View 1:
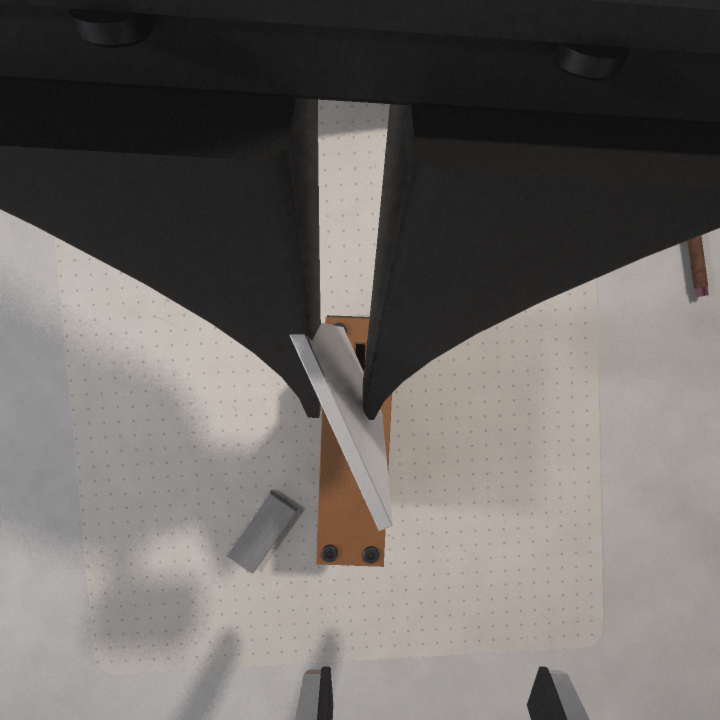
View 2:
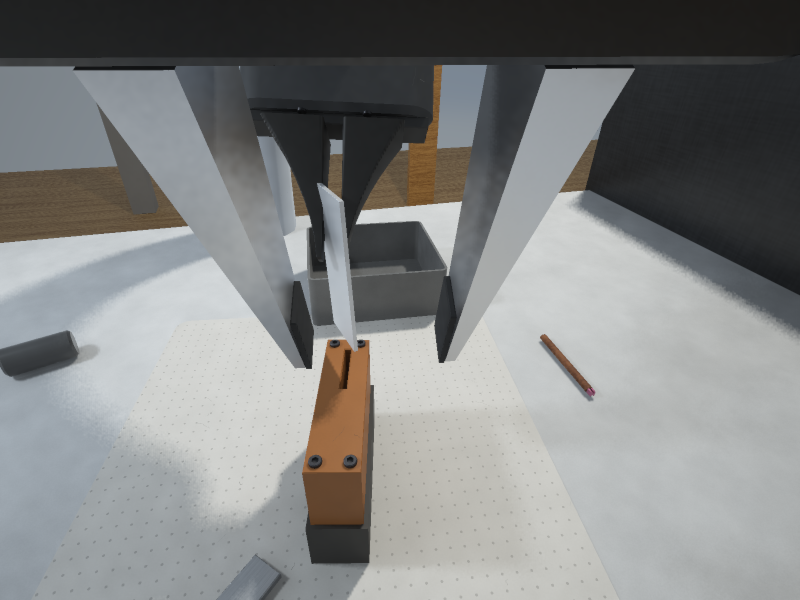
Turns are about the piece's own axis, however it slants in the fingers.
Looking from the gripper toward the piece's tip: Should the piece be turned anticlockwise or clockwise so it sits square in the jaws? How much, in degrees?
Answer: clockwise, 27 degrees

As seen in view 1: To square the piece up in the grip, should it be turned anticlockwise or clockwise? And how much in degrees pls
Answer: clockwise, 27 degrees

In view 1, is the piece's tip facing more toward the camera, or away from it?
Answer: away

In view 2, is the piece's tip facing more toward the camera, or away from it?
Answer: away
